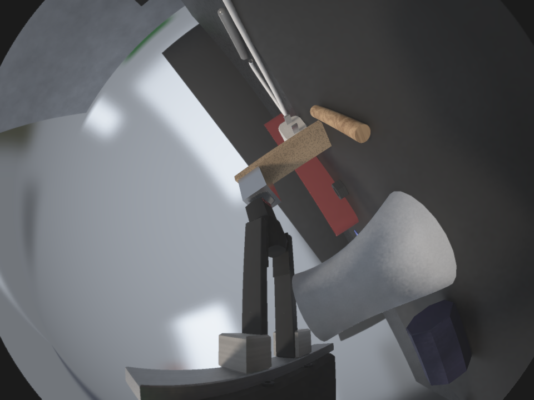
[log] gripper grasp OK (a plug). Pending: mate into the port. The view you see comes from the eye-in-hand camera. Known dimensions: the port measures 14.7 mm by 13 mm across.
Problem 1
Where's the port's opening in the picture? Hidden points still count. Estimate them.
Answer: (262, 201)
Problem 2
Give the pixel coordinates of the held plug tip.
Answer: (258, 205)
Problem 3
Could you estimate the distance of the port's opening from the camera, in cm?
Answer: 13.2 cm
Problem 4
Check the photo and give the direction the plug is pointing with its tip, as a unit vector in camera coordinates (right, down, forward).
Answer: [-0.28, -0.66, 0.70]
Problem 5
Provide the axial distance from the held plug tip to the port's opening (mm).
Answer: 6.4
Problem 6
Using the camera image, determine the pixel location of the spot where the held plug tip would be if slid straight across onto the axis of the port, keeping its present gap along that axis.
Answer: (265, 207)
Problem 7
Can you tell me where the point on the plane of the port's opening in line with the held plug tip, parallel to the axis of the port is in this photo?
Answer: (256, 199)
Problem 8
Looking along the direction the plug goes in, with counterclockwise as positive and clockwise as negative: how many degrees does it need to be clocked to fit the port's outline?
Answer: -7.0°
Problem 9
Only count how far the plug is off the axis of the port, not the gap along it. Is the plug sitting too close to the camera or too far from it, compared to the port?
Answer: Too close
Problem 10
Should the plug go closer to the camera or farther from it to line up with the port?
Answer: Farther
